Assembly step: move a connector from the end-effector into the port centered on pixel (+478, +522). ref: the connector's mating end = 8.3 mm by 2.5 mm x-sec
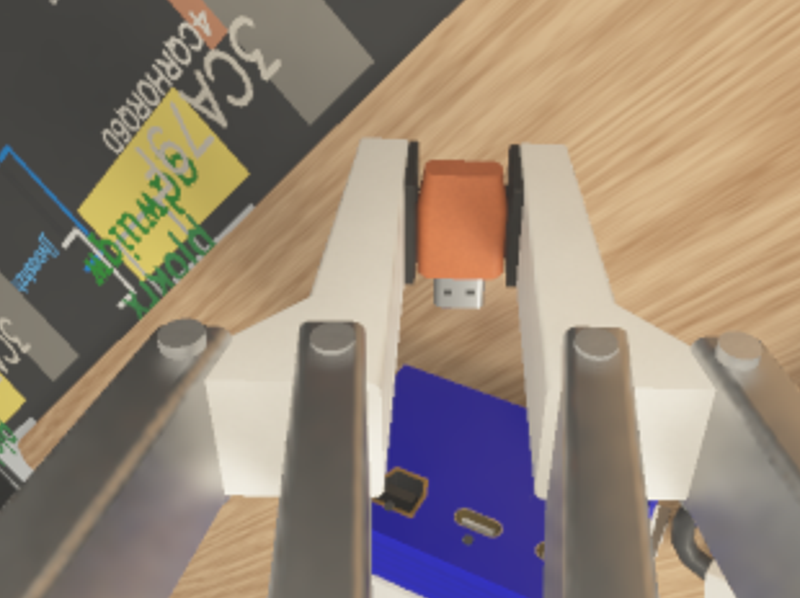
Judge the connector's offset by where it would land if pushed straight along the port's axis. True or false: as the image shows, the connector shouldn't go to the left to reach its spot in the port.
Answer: True
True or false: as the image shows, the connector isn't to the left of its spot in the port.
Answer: False
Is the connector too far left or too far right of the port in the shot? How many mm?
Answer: Left, 6 mm
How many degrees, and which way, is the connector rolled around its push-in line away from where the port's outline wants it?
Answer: 26° counterclockwise.
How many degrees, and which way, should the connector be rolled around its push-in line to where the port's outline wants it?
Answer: 26° clockwise.
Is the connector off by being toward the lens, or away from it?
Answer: Away from the lens, 5 mm.
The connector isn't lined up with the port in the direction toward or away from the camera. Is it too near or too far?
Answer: Too far
